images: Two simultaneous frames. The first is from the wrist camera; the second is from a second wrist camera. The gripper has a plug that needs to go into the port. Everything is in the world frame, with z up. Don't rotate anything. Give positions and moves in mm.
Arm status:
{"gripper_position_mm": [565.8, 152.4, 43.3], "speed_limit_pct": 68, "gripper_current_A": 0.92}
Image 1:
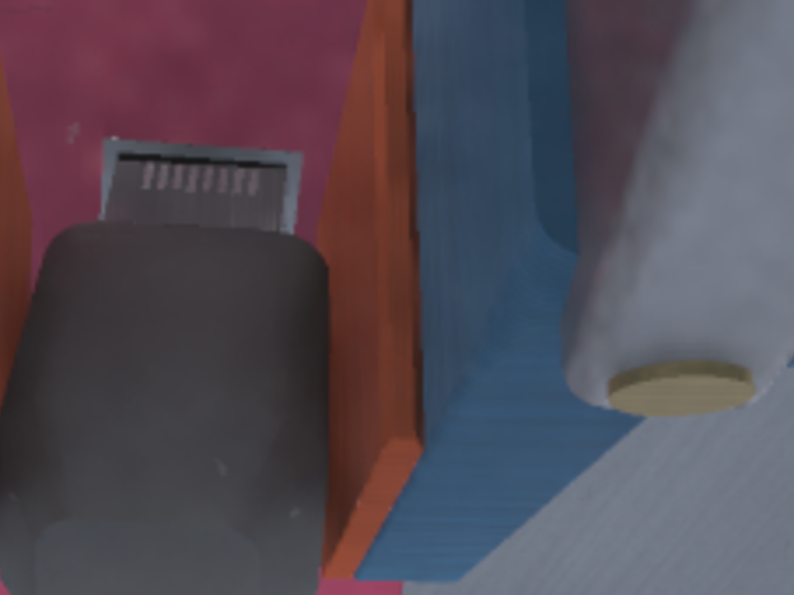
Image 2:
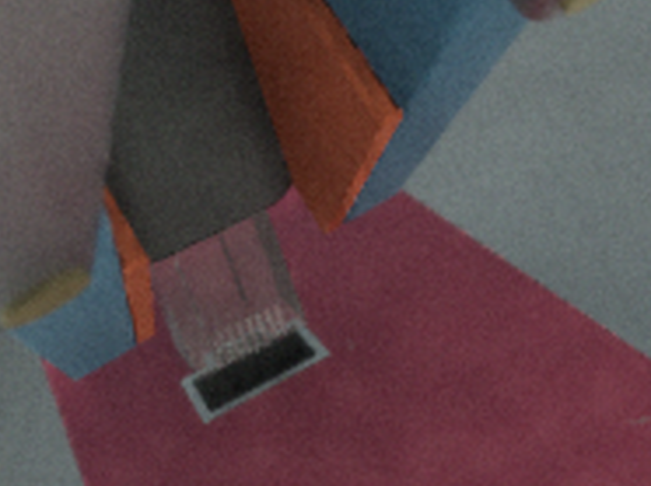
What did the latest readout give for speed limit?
68%
